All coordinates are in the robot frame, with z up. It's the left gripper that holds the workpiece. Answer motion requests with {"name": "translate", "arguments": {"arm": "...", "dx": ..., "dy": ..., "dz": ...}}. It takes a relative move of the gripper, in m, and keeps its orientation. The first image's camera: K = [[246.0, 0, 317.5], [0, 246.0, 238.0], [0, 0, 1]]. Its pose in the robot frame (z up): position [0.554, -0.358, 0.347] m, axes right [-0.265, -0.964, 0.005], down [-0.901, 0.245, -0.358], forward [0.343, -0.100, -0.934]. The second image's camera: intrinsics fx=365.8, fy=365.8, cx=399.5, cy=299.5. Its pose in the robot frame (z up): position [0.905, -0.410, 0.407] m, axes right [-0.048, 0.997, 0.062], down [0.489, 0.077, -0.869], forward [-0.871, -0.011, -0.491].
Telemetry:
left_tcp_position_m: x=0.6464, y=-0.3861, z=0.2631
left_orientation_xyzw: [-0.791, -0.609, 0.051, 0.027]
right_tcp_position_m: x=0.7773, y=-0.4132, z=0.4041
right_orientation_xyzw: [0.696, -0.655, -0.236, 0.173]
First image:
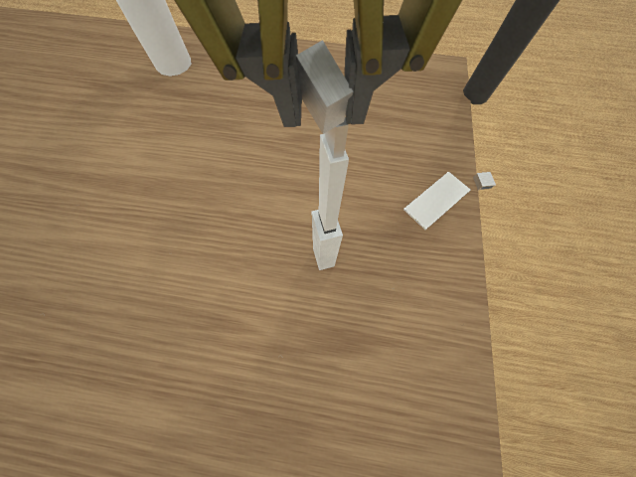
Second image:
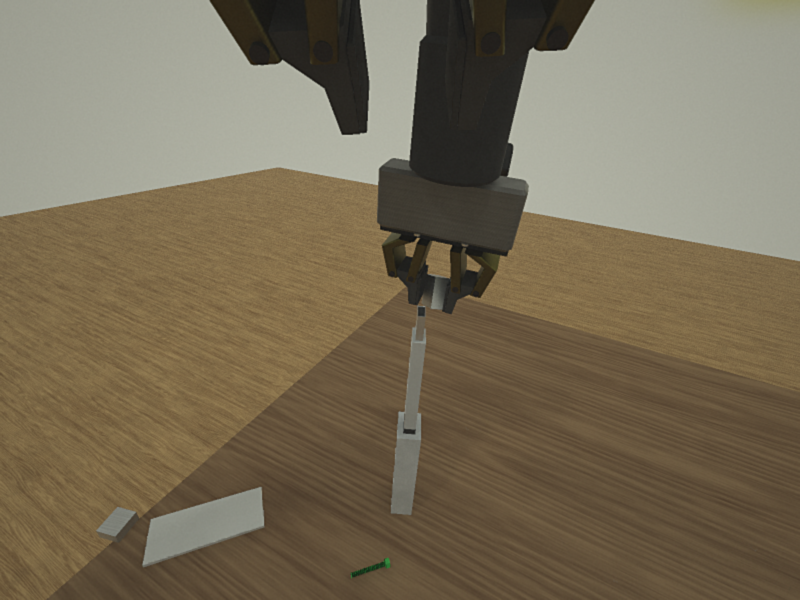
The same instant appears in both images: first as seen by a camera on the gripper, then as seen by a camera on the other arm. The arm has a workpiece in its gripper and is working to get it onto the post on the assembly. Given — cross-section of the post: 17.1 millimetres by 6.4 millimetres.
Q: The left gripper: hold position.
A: {"name": "translate", "arguments": {"arm": "left", "dx": 0.0000, "dy": 0.0000, "dz": 0.0000}}
